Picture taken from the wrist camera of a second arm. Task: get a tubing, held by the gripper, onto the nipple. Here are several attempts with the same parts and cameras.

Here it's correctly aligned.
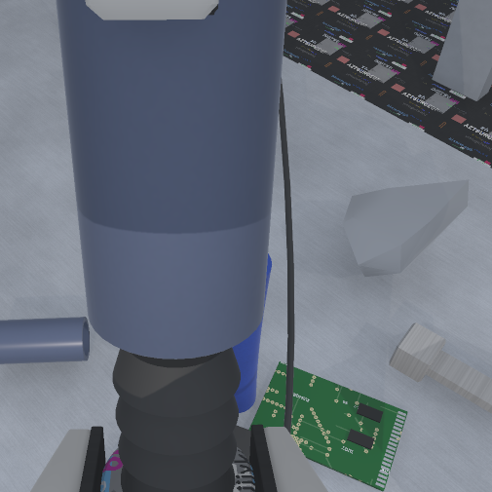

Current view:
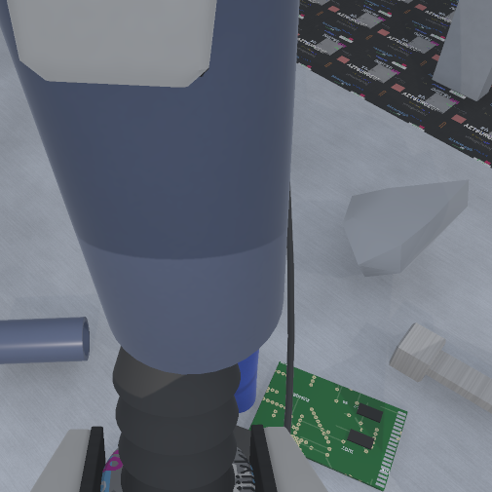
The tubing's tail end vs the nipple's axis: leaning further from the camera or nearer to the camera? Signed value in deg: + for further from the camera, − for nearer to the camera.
-23
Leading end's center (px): (193, 297)
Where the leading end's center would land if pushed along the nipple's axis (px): (193, 337)

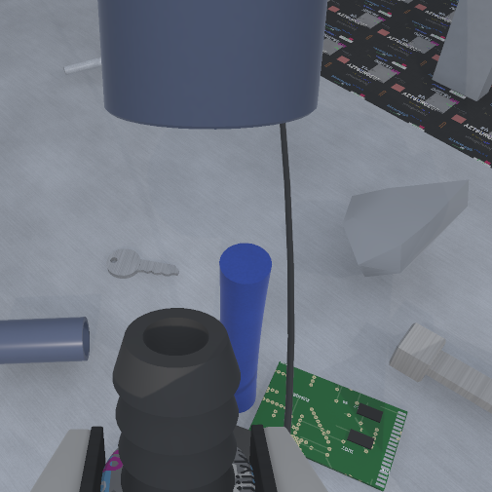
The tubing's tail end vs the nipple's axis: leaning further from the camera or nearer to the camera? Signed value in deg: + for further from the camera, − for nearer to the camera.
3
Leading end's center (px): (209, 105)
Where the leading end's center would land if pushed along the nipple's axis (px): (205, 336)

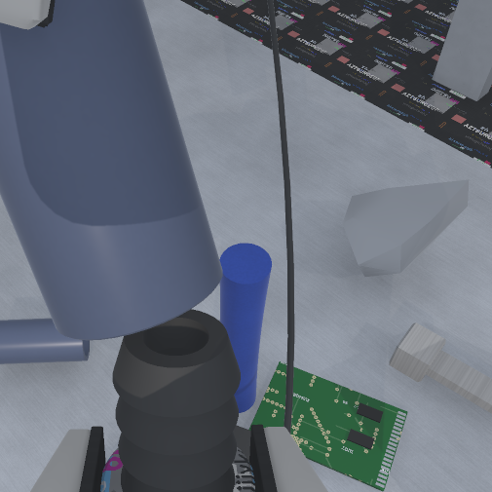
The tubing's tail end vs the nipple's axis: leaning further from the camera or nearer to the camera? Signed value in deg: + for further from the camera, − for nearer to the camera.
10
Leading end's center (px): (138, 296)
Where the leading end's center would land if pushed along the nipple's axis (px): (140, 333)

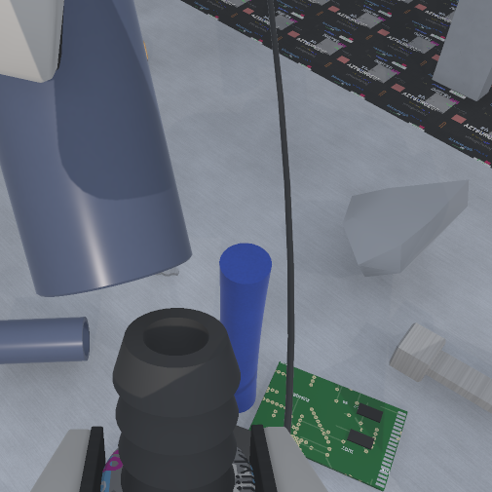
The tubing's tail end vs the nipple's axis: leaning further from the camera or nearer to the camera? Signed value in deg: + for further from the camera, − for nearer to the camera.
21
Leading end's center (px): (115, 274)
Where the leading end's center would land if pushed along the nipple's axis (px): (117, 301)

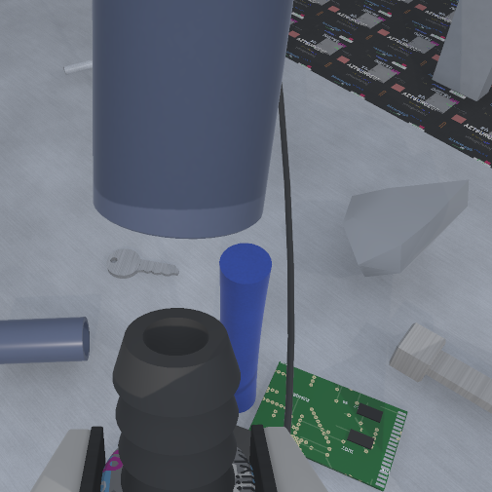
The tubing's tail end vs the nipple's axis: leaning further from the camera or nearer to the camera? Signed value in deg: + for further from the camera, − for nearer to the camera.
1
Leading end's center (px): (178, 204)
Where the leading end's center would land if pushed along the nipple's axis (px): (178, 299)

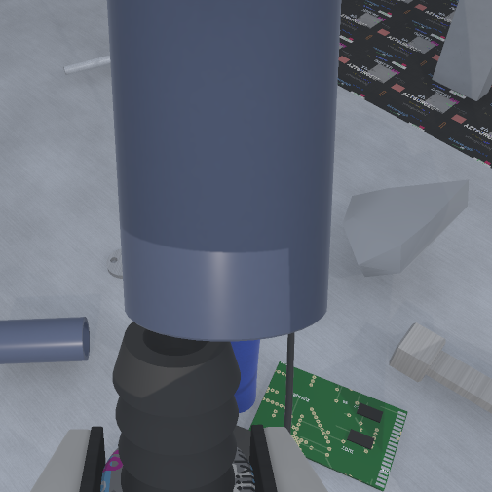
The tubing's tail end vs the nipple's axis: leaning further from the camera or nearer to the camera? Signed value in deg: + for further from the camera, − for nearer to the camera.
14
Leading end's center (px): (224, 305)
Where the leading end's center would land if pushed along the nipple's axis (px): (221, 374)

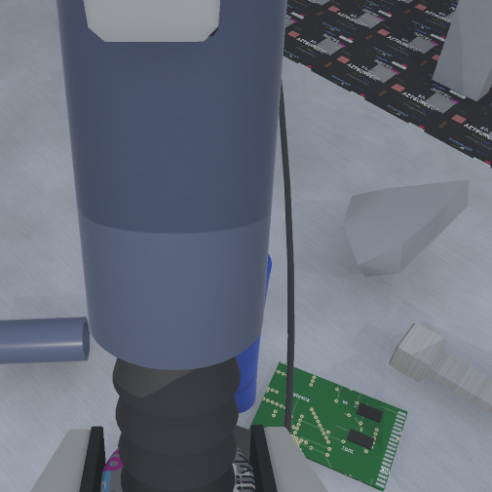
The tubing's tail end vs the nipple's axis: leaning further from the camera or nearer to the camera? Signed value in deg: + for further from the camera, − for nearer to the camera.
0
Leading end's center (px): (175, 317)
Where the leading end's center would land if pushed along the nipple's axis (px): (176, 335)
